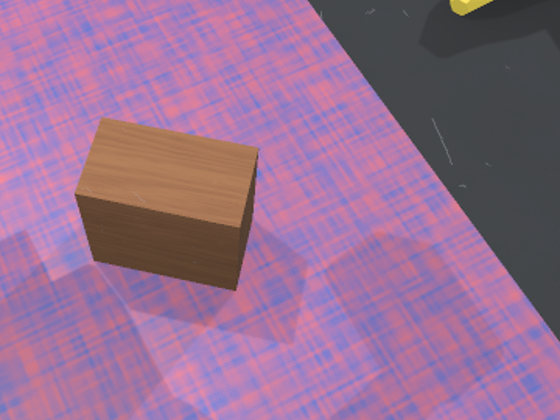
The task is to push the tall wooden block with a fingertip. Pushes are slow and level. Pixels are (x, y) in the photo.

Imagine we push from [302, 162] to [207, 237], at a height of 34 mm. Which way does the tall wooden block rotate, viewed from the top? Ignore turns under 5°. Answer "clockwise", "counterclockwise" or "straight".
clockwise
